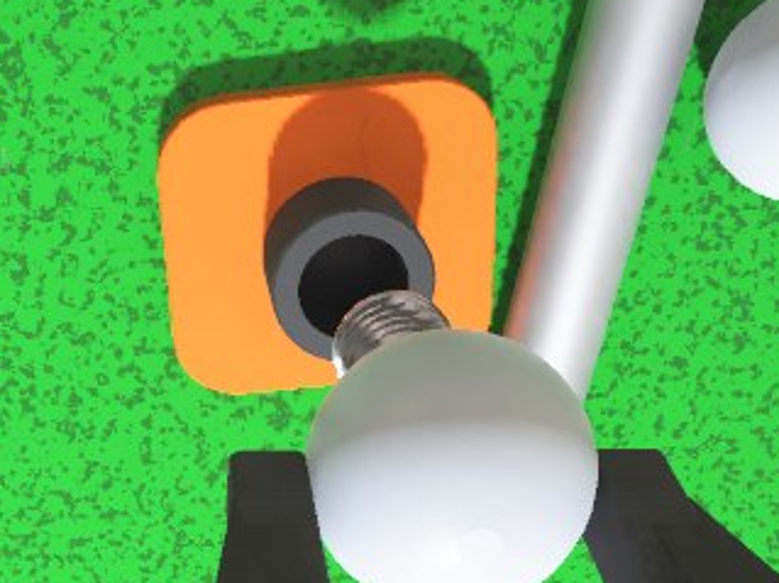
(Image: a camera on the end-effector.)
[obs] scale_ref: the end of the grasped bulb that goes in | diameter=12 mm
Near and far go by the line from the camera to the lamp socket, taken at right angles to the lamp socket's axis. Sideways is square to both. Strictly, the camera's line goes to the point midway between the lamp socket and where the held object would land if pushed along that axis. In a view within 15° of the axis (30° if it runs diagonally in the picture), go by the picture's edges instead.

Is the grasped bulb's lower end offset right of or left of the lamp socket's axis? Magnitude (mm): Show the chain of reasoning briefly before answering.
Leading end at [390, 342], lamp socket at [353, 288]
Gap along the axis ≈ 18.5 mm
Pushed straight in, it lands at [362, 281]
Its miss has a component of 11.1 px right
Scale that way ≈ 9.03 px/mm
Offset = 11.1 / 9.03 = 1.2 mm
So: right, 1.2 mm
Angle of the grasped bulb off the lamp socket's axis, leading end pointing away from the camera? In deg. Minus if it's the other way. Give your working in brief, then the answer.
Leading end at [390, 342]
30 mm back along its center line: [456, 493]
If it were straight, that would be at [454, 484]
The difference has a component of 9.4 px farther from the camera
At about 10.54 px/mm, that's 9.4 / 10.54 = 0.9 mm
Its rear end leans asin(0.9 / 30) = 2° that way, so its leading end points closer to the camera
So: -2
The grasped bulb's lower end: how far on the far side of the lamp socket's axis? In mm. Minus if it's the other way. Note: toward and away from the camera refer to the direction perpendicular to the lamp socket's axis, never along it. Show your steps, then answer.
Leading end at [390, 342], lamp socket at [353, 288]
Gap along the axis ≈ 18.5 mm
Pushed straight in, it lands at [362, 281]
Its miss has a component of 3.1 px closer to the camera
Scale that way ≈ 8.15 px/mm
Offset = 3.1 / 8.15 = 0.4 mm
So: -0.4
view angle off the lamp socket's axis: 22°
